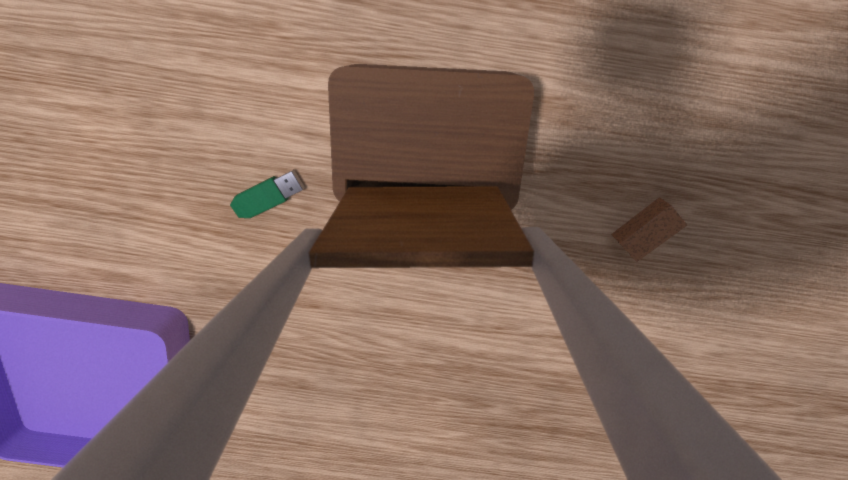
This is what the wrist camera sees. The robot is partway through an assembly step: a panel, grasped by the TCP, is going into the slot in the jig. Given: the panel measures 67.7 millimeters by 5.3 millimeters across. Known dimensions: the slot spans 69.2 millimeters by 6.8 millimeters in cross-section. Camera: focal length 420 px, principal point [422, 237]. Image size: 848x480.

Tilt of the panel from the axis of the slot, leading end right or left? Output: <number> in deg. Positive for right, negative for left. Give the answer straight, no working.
-1
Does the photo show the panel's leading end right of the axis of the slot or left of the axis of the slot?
Right
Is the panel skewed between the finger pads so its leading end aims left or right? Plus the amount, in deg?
0 degrees
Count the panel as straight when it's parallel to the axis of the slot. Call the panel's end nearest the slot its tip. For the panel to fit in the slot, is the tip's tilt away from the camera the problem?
Yes
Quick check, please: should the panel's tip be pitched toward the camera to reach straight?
Yes
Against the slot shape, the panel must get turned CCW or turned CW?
CW
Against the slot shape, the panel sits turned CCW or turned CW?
CCW
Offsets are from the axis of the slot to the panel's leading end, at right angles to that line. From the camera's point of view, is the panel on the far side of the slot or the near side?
The near side
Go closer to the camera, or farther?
Farther.
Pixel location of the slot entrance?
[416, 190]
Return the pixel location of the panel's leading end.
[422, 192]
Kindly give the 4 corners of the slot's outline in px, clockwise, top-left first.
[346, 179], [488, 187], [486, 200], [346, 193]
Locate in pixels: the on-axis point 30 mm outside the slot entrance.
[414, 212]
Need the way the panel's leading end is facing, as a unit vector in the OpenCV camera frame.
[0.01, -0.39, 0.92]
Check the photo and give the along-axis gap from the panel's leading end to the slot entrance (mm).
12.8 mm
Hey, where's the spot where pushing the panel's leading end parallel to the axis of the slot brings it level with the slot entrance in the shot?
[423, 184]
